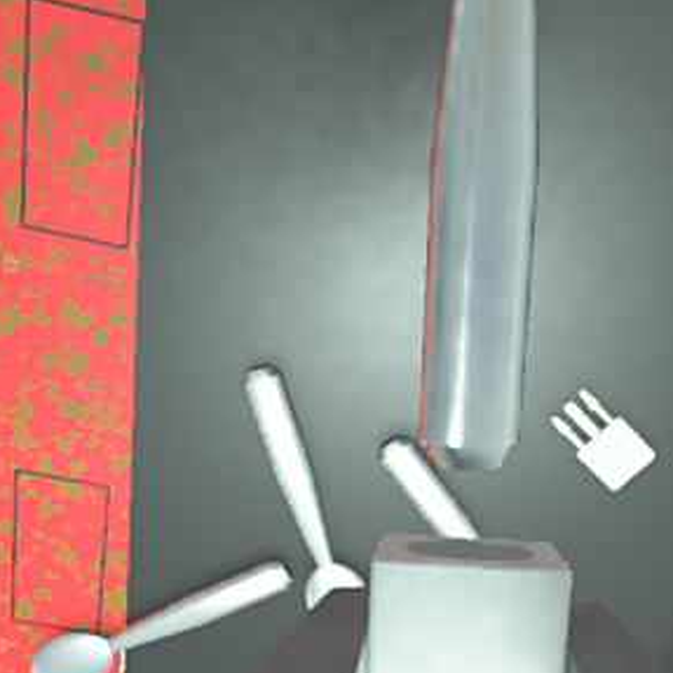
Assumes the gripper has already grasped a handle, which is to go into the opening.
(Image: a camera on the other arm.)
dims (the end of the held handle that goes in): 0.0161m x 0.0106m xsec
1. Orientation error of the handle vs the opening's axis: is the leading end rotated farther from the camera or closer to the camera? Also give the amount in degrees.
5.7 degrees farther
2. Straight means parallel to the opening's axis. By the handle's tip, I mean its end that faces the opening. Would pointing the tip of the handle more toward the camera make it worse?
No
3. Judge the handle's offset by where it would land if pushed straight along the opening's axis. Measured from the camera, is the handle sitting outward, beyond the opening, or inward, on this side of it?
Outward
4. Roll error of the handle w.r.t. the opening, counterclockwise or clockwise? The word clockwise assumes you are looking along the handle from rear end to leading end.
counterclockwise
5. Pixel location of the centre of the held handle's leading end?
(468, 465)
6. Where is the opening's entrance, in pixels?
(469, 550)
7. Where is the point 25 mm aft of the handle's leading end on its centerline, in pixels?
(477, 301)
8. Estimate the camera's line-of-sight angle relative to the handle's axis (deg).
79.3
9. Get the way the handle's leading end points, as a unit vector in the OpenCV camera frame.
[-0.04, 0.98, 0.19]
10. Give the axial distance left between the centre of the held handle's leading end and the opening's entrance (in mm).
11
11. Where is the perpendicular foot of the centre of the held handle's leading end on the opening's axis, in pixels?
(473, 473)
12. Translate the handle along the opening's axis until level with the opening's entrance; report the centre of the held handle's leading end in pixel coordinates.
(464, 535)
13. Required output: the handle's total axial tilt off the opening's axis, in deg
5.7
